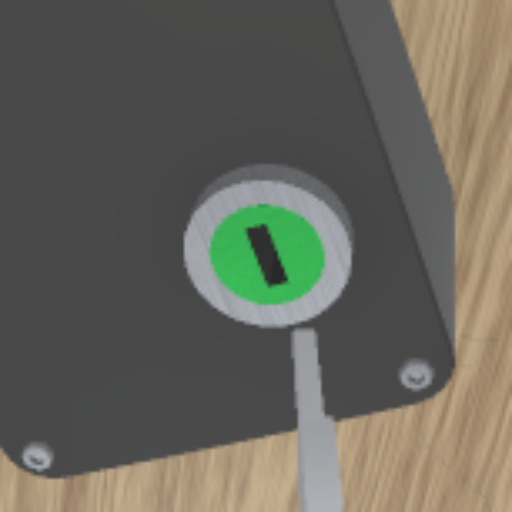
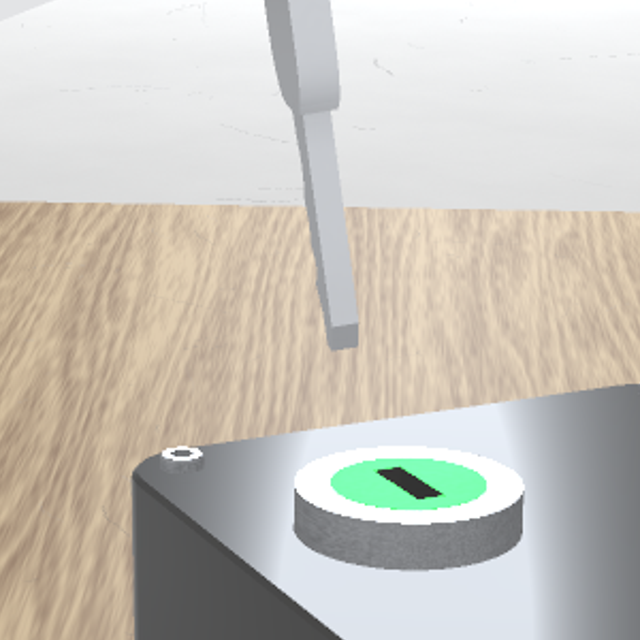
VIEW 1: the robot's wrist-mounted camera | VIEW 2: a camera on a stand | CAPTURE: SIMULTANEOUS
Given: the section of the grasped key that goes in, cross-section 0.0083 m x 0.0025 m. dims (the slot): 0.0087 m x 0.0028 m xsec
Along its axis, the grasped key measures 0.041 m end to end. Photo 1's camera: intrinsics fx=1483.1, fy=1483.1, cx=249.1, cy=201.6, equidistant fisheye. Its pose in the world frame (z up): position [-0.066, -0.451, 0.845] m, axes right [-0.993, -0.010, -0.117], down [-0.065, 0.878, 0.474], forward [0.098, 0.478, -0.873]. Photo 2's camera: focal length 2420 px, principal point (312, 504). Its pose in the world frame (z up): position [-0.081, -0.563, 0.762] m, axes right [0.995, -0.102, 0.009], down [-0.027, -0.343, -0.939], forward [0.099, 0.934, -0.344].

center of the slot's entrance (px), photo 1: (267, 255)
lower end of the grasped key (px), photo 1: (303, 343)
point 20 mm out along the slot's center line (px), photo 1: (247, 345)
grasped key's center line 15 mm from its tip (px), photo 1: (310, 423)
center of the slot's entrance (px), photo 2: (408, 483)
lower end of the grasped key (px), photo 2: (342, 345)
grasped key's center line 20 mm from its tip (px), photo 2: (313, 128)
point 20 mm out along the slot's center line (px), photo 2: (414, 269)
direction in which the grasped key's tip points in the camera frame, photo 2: [0.13, 0.94, 0.33]
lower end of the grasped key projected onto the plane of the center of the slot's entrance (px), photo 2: (341, 467)
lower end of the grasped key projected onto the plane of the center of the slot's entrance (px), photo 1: (311, 291)
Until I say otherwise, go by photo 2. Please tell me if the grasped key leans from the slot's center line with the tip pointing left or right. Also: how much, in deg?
8.3 degrees right
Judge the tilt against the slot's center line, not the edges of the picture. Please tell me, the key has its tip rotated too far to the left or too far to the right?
Too far to the right.
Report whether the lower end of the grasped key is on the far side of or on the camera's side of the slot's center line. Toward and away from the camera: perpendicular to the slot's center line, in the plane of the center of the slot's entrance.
far side
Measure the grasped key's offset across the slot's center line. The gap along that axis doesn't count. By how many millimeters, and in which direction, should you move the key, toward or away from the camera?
4.0 mm toward the camera
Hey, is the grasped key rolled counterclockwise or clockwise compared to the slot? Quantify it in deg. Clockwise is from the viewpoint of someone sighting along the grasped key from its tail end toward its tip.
17.9 degrees clockwise
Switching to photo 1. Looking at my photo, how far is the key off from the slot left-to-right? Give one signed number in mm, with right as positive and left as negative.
+6.2 mm
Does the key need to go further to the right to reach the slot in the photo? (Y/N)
N
